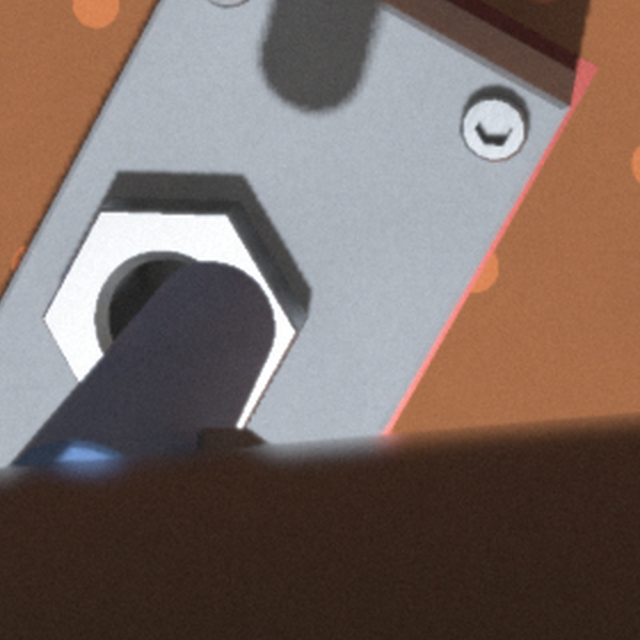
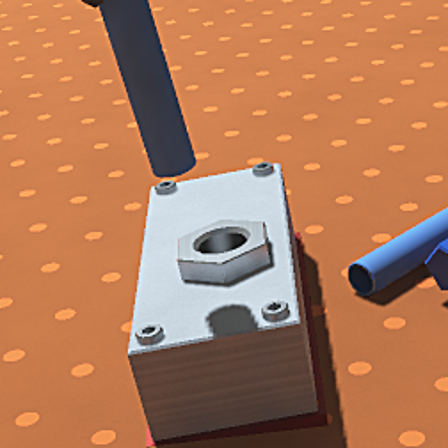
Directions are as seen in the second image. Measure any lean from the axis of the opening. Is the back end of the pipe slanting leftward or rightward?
It slants leftward.

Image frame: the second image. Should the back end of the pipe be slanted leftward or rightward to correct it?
It should be slanted rightward.

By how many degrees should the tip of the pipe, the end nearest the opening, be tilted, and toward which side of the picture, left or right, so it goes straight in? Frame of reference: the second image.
3° to the left

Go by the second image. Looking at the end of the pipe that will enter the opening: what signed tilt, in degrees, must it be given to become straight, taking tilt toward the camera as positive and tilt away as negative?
5°

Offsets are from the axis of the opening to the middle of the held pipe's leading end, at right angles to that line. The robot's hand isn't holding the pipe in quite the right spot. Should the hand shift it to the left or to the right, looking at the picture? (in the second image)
It should shift it to the right.

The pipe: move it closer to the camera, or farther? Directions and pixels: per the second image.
Farther

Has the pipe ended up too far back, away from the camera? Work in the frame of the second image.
No

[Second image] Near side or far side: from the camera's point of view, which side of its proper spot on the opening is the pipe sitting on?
Near side
